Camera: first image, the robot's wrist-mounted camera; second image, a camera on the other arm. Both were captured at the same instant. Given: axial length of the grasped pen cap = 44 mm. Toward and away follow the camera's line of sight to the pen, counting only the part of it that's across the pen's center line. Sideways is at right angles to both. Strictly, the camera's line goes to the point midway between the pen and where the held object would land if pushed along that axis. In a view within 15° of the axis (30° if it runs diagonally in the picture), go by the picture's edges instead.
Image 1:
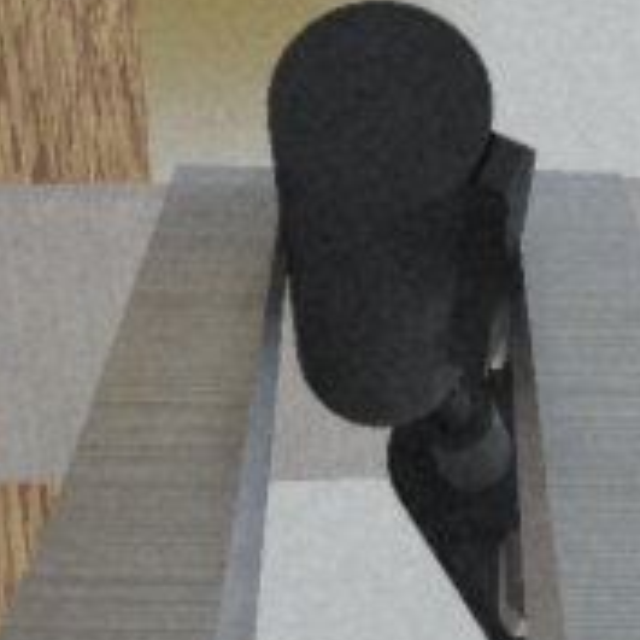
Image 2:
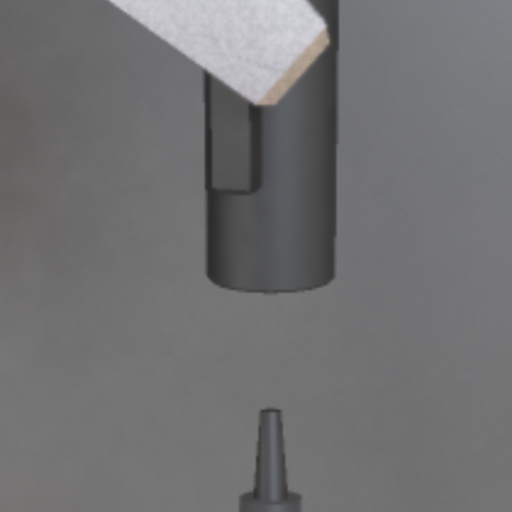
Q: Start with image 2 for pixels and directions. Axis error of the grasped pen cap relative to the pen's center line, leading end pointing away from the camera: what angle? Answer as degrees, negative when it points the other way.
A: 8
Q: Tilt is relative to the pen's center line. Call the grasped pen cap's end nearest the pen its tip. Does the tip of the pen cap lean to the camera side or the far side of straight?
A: It leans to the far side, by 8°.
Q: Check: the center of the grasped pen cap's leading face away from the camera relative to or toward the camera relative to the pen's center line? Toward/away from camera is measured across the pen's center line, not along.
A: away
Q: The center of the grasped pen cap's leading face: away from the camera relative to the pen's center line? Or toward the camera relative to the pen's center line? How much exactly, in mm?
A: away, 2.8 mm
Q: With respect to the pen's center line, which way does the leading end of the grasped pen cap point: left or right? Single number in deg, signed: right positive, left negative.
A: 0
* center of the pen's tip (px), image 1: (443, 387)
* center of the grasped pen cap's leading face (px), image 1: (381, 344)
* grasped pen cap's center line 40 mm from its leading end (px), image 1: (380, 131)
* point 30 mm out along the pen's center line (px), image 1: (383, 258)
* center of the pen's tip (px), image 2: (270, 410)
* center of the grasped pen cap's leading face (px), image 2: (270, 278)
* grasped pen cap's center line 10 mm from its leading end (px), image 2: (270, 165)
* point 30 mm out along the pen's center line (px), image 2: (270, 63)
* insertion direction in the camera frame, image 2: [0.00, 0.98, 0.18]
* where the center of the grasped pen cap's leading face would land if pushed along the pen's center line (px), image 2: (270, 404)
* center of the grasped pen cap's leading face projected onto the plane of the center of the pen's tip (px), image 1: (404, 387)
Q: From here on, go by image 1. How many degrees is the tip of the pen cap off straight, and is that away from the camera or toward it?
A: 4°, away from the camera
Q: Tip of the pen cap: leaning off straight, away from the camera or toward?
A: Away
